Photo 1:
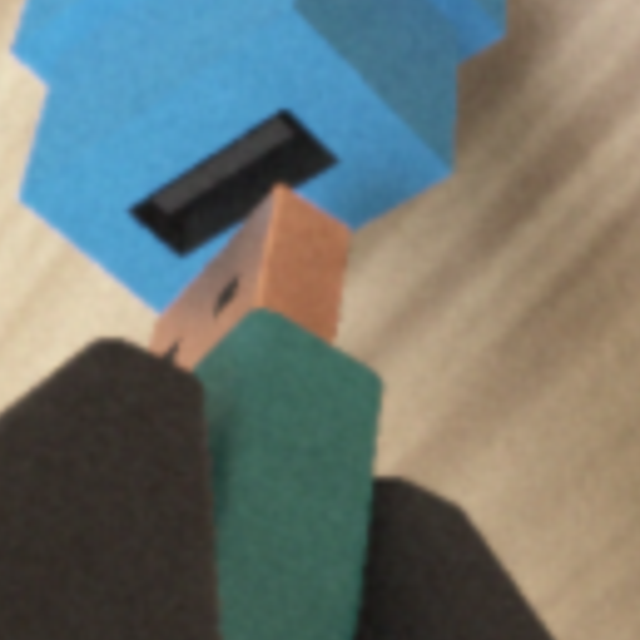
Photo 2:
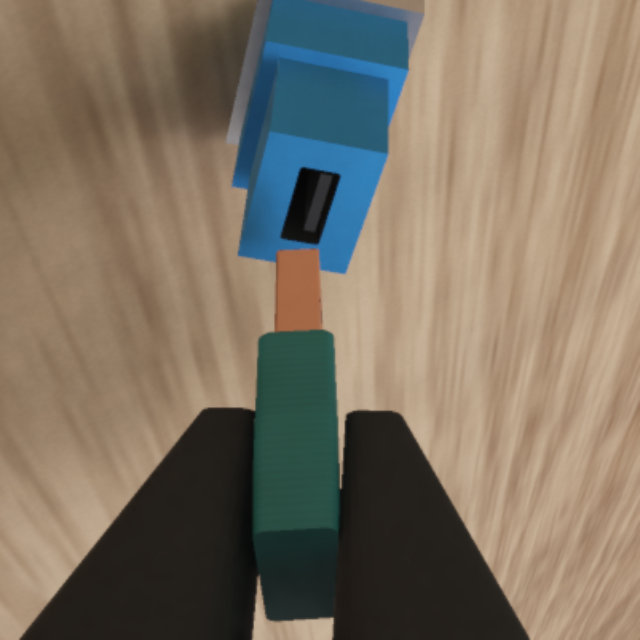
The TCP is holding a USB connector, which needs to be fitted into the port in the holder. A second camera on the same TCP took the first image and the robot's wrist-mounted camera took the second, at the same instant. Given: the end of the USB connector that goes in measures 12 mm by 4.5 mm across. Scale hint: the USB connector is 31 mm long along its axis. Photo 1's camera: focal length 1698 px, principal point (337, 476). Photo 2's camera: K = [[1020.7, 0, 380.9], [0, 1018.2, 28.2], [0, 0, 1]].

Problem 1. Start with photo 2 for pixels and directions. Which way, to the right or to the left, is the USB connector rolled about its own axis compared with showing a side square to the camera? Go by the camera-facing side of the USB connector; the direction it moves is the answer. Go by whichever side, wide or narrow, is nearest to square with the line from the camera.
Left

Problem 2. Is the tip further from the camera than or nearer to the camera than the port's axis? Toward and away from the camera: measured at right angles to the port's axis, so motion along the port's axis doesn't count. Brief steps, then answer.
Photo 2: tip at (300, 283), port at (309, 207)
Photo 1: tip at (250, 276), port at (230, 186)
Let g be the gap along the axis, d the offset away from photo 2's camera, and s the offset to the right in photo 2
s ≈ -0.3 mm
In photo 2 it looks 8.3 mm out along the axis: 0.73 g + 0.69 d = 8.3
In photo 1 it looks 4.3 mm out along the axis: 0.66 g - 0.64 d - 0.4 s = 4.3
Solving: g = 8.9 mm, d = 2.6 mm
Final answer: Further

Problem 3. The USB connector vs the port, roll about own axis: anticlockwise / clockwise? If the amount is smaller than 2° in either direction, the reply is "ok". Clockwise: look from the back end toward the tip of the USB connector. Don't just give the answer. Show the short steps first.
Across its tip, its midline runs from (279, 284) to (320, 282)
Matched to the port, that would run from (280, 281) to (320, 285)
So it's rolled about 14° anticlockwise
Final answer: Anticlockwise

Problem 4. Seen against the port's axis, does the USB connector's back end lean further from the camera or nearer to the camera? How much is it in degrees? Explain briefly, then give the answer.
If it were straight, the USB connector would be seen about 51° from end-on
It's seen about 52° from end-on
Its back end leans 52 - 51 = 1° further from the camera, so its tip points nearer to the camera
Final answer: 1° further

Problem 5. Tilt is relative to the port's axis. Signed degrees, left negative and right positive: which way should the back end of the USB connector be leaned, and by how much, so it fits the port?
-4°

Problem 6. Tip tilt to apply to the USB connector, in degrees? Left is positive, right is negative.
-4°
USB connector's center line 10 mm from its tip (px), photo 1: (222, 412)
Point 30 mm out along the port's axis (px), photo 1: (161, 634)
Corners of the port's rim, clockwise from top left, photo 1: (123, 210), (285, 105), (342, 161), (181, 260)
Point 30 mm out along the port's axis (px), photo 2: (289, 448)
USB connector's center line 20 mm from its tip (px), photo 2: (300, 456)
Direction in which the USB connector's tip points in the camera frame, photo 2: [-0.06, -0.62, 0.78]
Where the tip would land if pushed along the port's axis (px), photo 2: (305, 222)
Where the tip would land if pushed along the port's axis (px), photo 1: (266, 163)

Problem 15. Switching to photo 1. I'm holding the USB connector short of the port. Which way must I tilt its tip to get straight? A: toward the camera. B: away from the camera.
A

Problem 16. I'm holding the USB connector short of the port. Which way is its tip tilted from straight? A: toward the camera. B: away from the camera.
B

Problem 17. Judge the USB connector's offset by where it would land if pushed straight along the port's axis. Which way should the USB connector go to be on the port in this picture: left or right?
left
